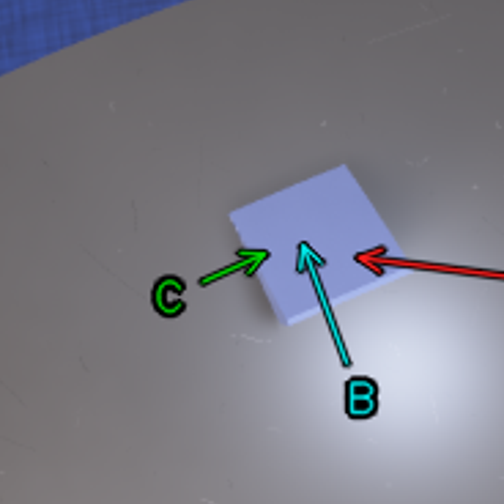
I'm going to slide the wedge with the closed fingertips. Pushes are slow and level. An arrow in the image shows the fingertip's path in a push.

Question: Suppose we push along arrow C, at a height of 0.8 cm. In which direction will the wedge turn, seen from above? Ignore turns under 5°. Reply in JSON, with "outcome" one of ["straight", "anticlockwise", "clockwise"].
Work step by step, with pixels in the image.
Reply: The push goes from [202, 281] to [264, 254].
In the image, it goes mostly right.
The center of mass is at [323, 257].
The push's line passes above the center of mass.
Pushing right, above the center of mass, turns it clockwise.
Answer: {"outcome": "clockwise"}
